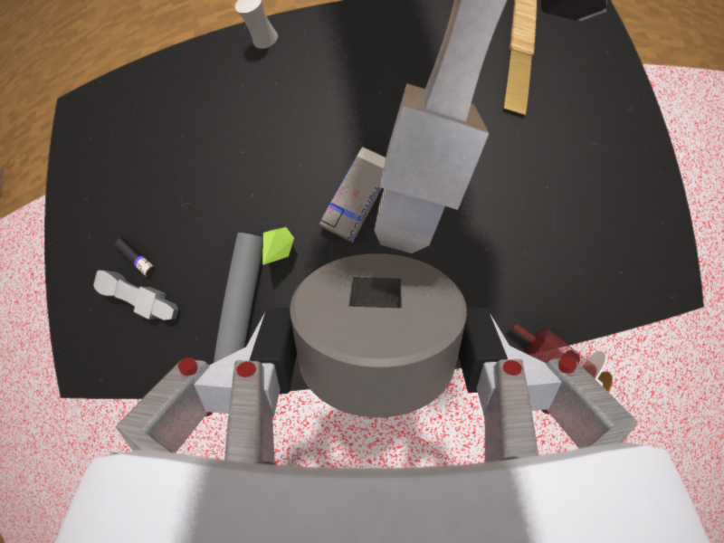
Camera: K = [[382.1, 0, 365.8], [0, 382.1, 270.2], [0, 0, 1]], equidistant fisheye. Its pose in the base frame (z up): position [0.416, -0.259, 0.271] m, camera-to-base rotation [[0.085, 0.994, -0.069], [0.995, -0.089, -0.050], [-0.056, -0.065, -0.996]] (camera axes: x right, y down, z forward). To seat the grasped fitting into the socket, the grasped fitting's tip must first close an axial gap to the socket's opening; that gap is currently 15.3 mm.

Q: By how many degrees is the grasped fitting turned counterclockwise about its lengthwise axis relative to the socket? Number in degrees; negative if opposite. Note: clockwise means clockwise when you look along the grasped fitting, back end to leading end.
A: -3
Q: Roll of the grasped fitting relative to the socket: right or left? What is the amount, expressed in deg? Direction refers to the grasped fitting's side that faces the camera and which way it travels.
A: left, 3°
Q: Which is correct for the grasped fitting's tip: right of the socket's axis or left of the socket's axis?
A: right
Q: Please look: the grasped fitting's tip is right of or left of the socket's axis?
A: right
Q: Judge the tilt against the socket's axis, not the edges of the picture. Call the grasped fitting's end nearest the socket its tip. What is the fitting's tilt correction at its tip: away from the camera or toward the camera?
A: The tip needs 6° toward the camera.
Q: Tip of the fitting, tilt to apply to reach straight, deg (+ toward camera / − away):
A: 6°
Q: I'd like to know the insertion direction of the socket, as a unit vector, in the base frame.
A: [0.79, -0.10, -0.61]
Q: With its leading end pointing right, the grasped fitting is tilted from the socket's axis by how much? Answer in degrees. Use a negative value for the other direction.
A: -14
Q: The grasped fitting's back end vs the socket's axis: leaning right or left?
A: right
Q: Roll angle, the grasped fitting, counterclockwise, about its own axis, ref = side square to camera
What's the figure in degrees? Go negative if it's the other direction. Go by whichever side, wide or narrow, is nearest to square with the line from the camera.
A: 7
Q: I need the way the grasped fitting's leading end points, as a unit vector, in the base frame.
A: [0.67, -0.32, -0.67]
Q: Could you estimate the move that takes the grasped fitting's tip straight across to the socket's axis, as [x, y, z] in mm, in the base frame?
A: [-0.5, -4.9, 0.1]
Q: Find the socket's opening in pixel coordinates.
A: [376, 291]
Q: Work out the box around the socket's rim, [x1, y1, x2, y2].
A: [348, 276, 401, 307]
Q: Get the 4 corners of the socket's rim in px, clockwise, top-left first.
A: [353, 276], [400, 277], [401, 307], [348, 305]
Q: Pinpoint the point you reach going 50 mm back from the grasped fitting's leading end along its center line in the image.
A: [467, 31]
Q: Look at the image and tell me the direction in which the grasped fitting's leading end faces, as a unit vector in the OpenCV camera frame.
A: [-0.23, 0.74, 0.64]
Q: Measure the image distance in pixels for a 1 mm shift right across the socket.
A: 3.8
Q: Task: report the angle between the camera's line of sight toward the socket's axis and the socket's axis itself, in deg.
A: 53°
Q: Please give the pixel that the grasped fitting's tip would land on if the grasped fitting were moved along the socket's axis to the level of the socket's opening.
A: [394, 291]
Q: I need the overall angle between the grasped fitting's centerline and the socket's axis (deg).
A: 15°
